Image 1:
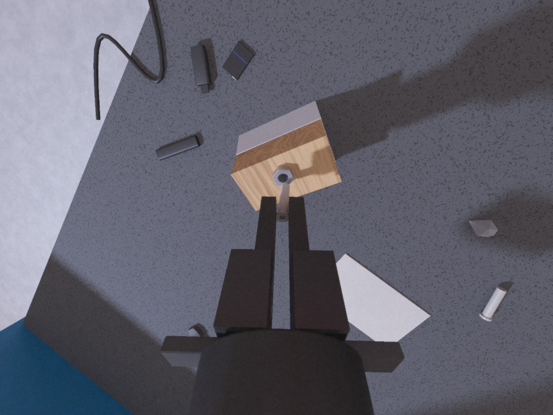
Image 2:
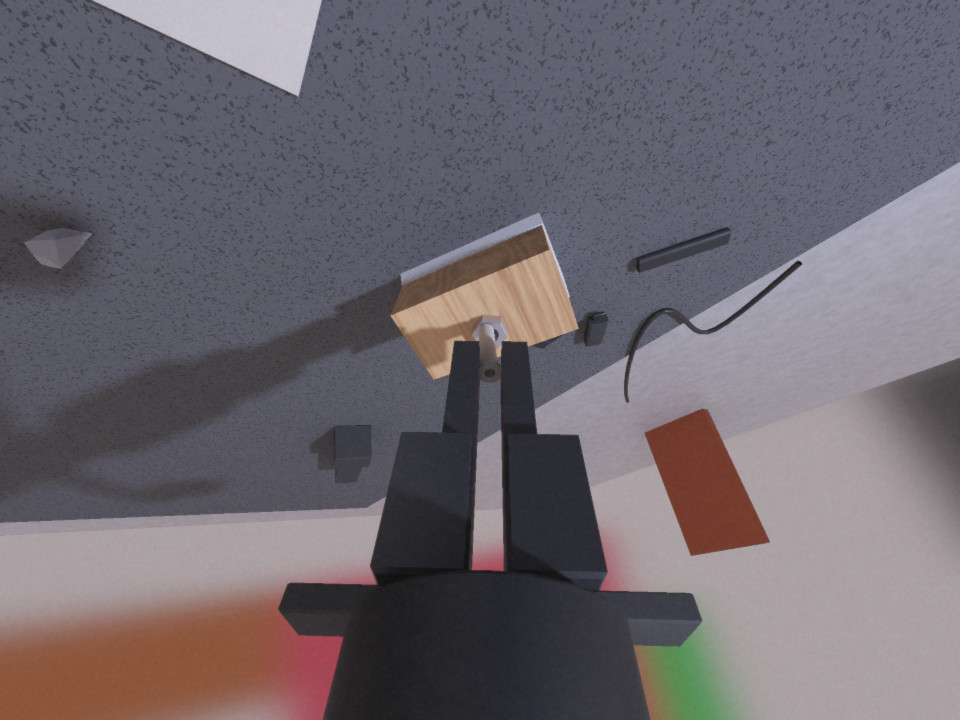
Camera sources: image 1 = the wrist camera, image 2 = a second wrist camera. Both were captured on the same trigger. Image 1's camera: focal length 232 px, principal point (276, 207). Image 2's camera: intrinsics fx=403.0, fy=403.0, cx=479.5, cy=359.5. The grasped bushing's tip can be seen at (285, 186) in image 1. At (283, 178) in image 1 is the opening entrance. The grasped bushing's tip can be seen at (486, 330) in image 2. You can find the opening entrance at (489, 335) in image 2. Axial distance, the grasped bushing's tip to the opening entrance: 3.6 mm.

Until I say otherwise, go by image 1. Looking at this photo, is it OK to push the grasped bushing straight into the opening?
No. Tilt the grasped bushing's tail end 3.4 degrees right and 3.2 degrees closer to the camera, pivoting on its leading end. Move the grasped bushing 0.16 cm left and 0.49 cm closer to the camera. Then guide it straight in.
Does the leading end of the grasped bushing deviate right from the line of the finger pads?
Yes
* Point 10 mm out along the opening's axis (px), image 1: (283, 186)
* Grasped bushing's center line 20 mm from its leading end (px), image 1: (283, 204)
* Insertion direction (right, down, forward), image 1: [0.03, -0.65, 0.76]
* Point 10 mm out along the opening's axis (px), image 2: (489, 347)
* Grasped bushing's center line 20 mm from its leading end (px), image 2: (488, 354)
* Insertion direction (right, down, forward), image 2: [0.03, -0.60, 0.80]
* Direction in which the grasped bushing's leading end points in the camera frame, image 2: [-0.03, -0.55, 0.84]
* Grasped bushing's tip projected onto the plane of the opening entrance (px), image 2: (486, 326)
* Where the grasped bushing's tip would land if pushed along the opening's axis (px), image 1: (285, 183)
